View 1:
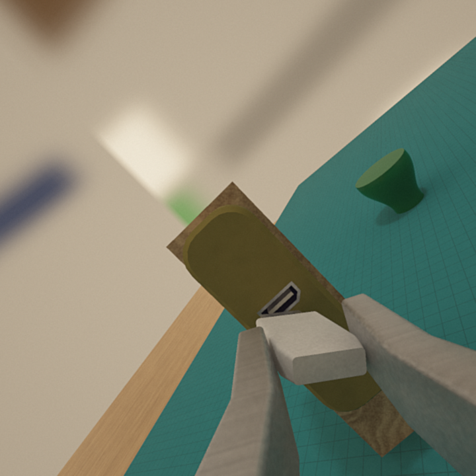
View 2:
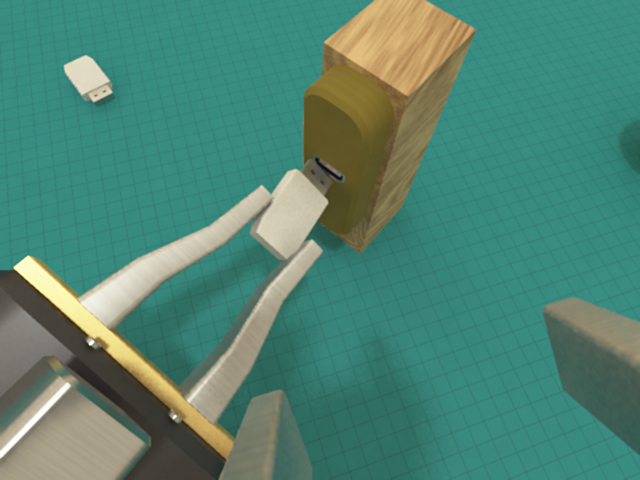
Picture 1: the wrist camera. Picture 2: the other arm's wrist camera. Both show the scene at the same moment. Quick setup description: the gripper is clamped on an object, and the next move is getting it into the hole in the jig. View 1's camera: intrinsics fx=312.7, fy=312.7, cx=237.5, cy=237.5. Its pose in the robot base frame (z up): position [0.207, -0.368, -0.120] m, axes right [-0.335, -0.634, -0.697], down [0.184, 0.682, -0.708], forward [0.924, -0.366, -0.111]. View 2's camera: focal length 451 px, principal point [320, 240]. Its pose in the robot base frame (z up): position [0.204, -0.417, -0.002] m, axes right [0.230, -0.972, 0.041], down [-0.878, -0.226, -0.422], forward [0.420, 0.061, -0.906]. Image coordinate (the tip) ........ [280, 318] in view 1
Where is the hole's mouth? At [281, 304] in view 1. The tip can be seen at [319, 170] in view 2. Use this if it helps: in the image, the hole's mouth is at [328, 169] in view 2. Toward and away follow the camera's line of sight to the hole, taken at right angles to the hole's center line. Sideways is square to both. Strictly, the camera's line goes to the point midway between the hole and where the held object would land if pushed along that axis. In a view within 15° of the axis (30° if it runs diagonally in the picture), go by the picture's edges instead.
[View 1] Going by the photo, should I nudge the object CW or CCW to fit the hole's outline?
Nudge it 40° CCW.

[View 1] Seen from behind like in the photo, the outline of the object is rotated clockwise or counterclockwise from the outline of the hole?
clockwise

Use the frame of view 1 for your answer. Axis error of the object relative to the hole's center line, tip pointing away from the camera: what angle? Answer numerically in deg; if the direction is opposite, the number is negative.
+5

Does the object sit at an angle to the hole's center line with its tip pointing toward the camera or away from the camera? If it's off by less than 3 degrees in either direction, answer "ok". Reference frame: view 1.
away

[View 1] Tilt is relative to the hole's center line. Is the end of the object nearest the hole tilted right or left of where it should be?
left

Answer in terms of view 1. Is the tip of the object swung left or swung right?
It's swung left.

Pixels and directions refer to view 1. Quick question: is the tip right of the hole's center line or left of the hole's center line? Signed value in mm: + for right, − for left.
-2

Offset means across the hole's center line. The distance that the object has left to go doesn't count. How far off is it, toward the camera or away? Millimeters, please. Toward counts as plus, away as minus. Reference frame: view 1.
-4 mm

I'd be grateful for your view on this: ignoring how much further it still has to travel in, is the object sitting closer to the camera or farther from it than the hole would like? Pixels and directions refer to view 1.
farther
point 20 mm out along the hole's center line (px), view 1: [291, 328]
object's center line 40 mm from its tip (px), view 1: [329, 365]
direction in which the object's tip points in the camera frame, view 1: [-0.14, -0.01, 0.99]
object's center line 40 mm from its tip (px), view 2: [269, 245]
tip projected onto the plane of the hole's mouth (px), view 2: [321, 168]
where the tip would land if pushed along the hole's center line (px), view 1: [279, 317]

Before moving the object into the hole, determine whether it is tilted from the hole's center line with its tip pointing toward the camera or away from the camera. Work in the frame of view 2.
away

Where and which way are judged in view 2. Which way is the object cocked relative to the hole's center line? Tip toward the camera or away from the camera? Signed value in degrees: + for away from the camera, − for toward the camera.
+4
